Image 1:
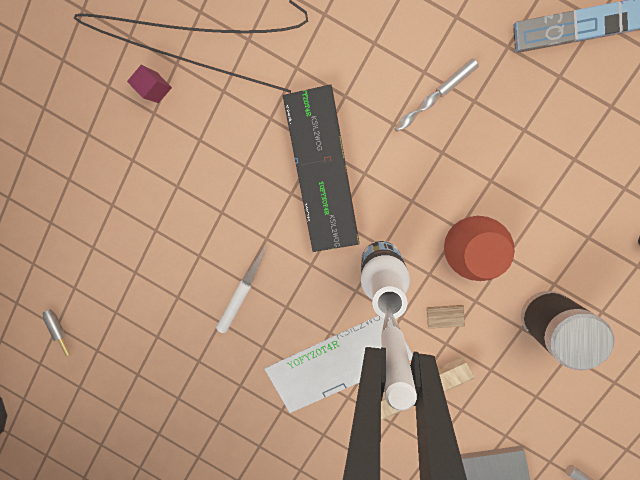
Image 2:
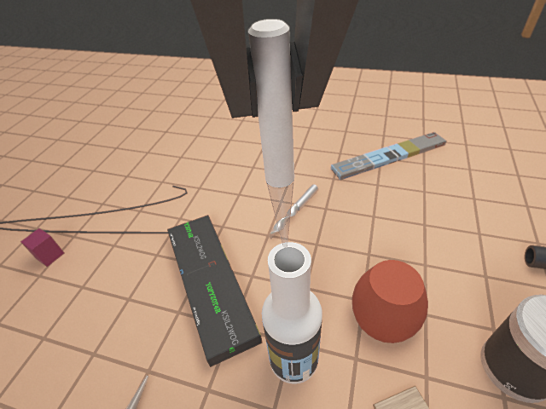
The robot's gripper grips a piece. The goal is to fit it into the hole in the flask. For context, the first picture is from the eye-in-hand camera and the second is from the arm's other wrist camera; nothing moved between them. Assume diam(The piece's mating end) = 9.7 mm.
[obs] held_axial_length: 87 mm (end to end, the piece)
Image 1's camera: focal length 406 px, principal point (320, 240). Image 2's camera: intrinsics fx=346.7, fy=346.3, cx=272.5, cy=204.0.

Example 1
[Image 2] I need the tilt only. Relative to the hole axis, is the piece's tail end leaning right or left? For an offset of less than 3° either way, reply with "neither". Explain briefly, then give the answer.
Tip at (285, 246)
50 mm back along its center line: (277, 149)
If it were straight, that would be at (279, 149)
The difference has a component of 1.6 px left
At about 3.15 px/mm, that's 1.6 / 3.15 = 0.5 mm
Its tail end leans asin(0.5 / 50) = 1° that way, so its tip points right
Answer: neither

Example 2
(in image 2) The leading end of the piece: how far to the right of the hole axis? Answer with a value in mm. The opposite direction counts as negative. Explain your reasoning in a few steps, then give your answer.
Tip at (285, 246), hole at (289, 259)
Gap along the axis ≈ 9.9 mm
Pushed straight in, it lands at (285, 259)
Its miss has a component of 3.3 px left
Scale that way ≈ 2.27 px/mm
Offset = 3.3 / 2.27 = 1.5 mm
Answer: -1.5
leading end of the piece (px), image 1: (388, 308)
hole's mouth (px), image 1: (389, 303)
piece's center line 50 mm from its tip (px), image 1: (394, 349)
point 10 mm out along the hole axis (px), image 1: (391, 309)
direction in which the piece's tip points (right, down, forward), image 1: [0.12, -0.17, 0.98]
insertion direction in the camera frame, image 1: [0.11, -0.17, 0.98]
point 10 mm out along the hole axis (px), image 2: (288, 245)
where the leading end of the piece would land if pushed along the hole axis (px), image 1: (387, 302)
